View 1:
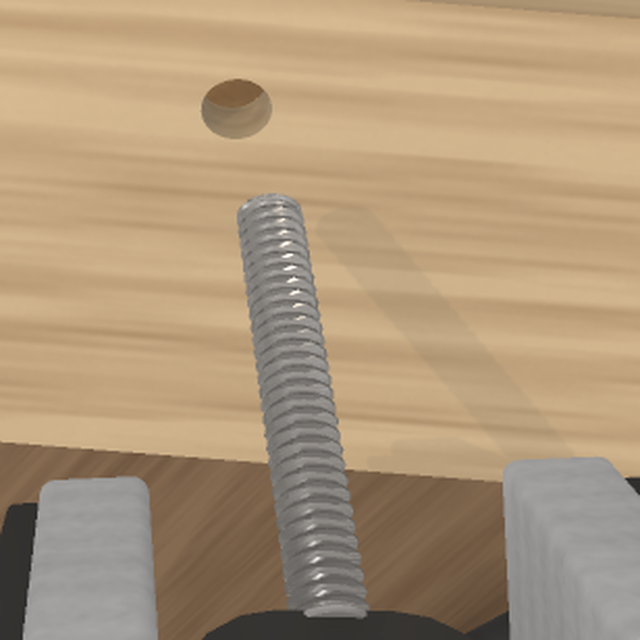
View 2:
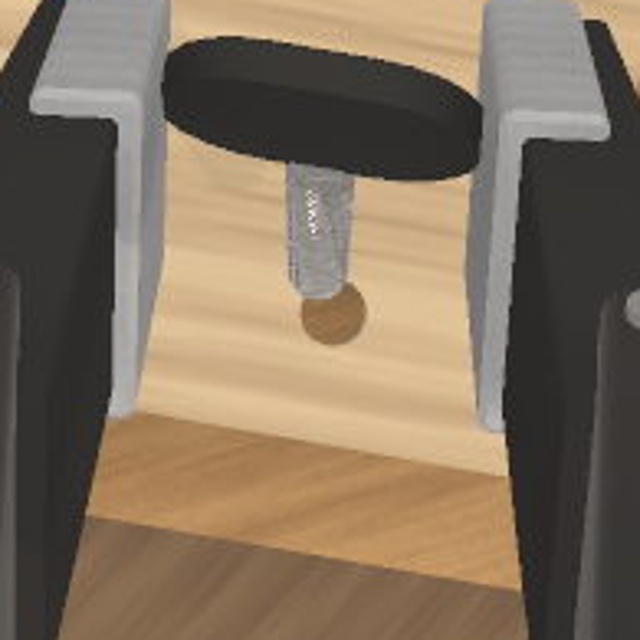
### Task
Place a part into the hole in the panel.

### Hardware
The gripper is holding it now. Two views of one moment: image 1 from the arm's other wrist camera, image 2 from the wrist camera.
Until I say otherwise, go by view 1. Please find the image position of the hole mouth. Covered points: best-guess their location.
[236, 109]
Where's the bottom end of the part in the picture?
[269, 212]
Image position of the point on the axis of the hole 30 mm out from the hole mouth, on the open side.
[271, 378]
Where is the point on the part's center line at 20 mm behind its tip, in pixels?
[306, 463]
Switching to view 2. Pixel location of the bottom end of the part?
[317, 271]
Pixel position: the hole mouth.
[333, 312]
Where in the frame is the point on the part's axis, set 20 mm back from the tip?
[319, 194]
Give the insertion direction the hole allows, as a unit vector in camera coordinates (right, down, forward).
[-0.10, 0.09, 0.99]
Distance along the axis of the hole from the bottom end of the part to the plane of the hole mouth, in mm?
9 mm
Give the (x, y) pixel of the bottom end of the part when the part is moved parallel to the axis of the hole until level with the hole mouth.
[314, 270]
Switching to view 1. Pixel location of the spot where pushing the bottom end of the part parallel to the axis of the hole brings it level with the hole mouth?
[259, 145]
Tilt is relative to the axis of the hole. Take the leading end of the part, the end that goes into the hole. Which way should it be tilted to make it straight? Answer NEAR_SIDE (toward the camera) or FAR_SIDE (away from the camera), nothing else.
FAR_SIDE
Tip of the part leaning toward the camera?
Yes
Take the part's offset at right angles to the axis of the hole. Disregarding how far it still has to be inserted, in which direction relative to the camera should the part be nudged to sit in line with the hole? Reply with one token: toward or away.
toward
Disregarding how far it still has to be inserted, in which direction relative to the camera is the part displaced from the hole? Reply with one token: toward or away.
away
